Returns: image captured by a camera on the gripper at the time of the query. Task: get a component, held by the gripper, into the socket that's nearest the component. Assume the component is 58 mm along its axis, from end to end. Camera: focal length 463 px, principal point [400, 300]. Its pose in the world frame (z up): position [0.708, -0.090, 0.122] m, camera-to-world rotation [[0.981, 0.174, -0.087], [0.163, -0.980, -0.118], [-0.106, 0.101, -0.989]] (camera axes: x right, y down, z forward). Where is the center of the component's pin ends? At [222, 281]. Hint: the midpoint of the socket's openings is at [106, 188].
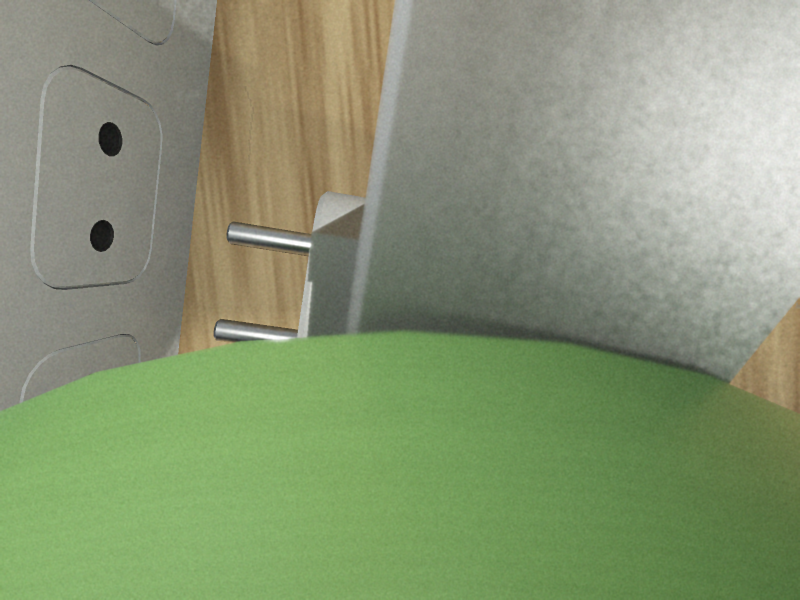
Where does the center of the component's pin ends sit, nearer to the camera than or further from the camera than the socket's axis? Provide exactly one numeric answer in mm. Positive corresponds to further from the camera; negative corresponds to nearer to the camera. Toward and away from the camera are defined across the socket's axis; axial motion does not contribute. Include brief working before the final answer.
Tip at [222, 281], socket at [106, 188]
Gap along the axis ≈ 26.9 mm
Pushed straight in, it lands at [94, 258]
Its miss has a component of 2.8 px nearer to the camera
Scale that way ≈ 3.78 px/mm
Offset = 2.8 / 3.78 = 0.7 mm
Answer: -0.7
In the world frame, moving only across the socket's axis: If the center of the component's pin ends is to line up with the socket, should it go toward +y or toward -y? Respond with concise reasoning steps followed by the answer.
Move toward the bottom of the picture ≈ -14.1 mm, along [0.00, -1.00, 0.06]
Move further from the camera ≈ 0.7 mm, along [0.00, -0.06, -1.00]
y: -14.1 × -1.0 + 0.7 × -0.06 = 14.1 mm
Answer: +y
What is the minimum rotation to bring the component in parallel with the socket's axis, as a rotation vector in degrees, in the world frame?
[0, -11, 0]
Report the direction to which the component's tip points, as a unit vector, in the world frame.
[-0.98, 0.00, 0.19]
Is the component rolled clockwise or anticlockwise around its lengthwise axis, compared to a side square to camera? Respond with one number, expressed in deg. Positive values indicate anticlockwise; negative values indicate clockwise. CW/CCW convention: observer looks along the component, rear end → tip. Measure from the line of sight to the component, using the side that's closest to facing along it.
4
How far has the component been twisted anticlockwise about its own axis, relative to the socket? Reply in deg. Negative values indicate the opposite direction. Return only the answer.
-3
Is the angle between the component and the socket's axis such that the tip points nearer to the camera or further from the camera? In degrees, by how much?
11 deg nearer
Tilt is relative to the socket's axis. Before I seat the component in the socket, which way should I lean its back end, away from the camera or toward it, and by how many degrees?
Toward the camera, by 11 degrees.
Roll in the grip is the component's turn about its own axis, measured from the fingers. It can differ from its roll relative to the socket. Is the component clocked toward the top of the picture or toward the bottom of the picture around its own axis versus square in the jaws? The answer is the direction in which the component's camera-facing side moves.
Up
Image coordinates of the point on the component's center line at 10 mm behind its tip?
[275, 288]
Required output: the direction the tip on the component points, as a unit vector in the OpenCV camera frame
[-0.98, -0.15, -0.10]
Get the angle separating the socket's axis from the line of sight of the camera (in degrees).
52
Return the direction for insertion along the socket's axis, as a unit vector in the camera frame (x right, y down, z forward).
[-0.98, -0.17, 0.09]
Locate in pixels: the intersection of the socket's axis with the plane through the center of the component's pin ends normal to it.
[235, 209]
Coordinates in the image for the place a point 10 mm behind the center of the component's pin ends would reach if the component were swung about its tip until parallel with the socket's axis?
[272, 290]
